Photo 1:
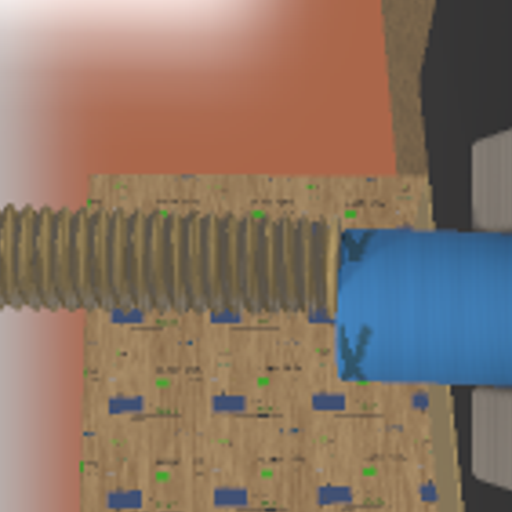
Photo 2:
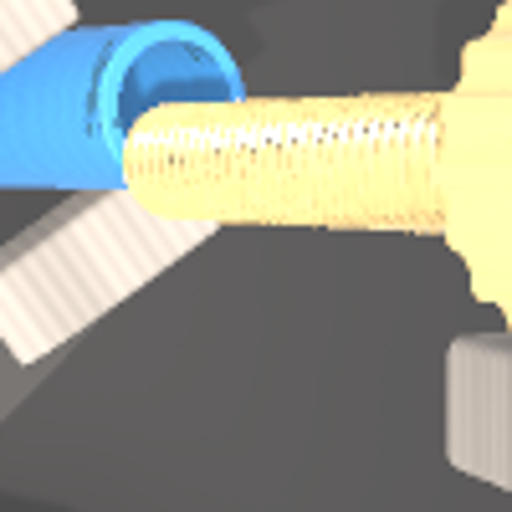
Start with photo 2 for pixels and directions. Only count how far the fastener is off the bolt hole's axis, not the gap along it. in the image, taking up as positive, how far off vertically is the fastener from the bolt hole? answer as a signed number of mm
-6 mm
